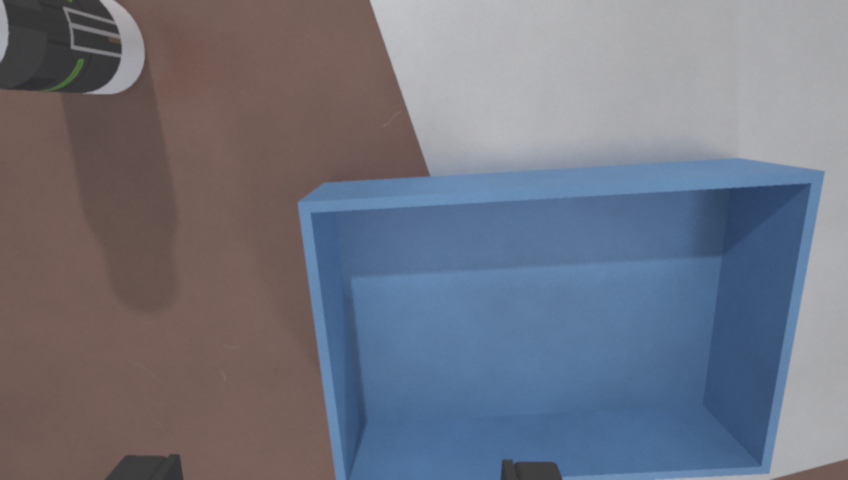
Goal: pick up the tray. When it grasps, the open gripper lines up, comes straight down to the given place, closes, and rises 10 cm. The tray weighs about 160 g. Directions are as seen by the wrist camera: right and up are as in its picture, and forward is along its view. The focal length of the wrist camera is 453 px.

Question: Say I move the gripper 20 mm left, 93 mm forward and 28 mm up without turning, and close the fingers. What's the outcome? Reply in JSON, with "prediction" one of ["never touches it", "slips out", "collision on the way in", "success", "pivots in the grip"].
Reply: {"prediction": "success"}
